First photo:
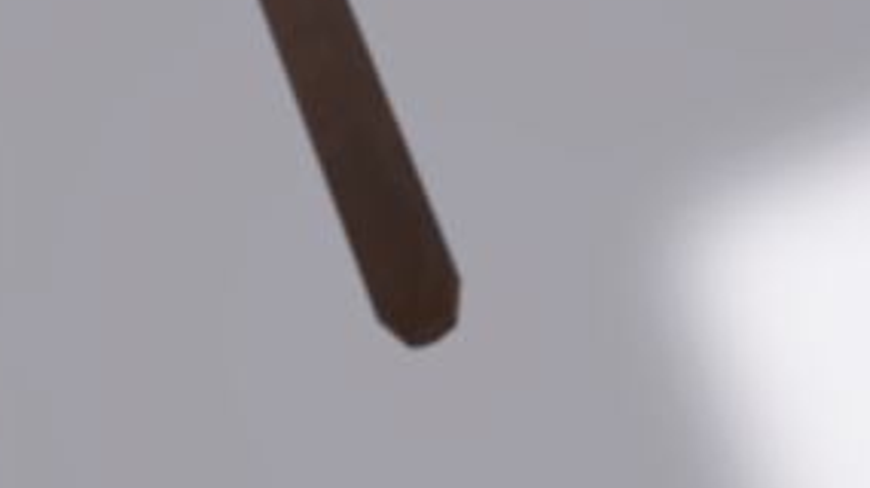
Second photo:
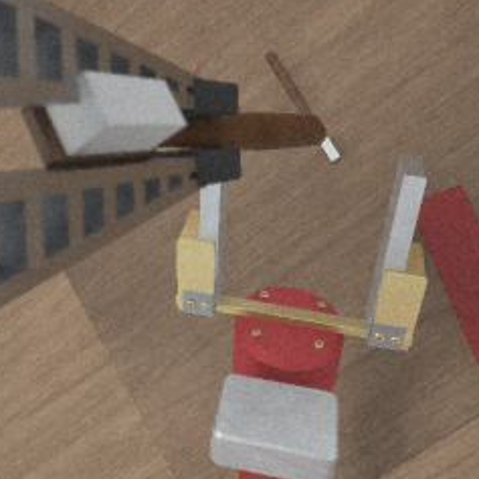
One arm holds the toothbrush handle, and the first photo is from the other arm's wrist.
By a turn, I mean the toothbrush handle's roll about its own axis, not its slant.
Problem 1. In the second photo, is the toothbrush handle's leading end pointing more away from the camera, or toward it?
Away

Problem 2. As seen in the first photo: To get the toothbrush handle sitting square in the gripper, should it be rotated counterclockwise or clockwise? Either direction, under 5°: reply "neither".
Counterclockwise

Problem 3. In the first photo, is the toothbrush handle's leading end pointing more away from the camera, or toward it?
Toward
